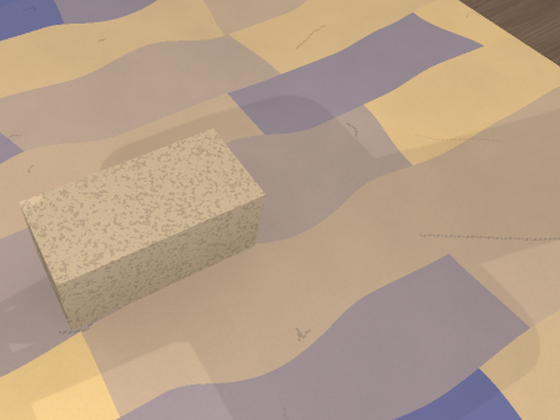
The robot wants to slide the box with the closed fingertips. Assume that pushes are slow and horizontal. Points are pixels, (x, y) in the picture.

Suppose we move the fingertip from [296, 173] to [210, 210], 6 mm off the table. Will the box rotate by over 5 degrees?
No

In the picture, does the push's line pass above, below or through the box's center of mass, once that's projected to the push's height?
Through it

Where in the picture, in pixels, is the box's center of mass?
[145, 225]

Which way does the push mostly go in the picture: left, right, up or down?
left
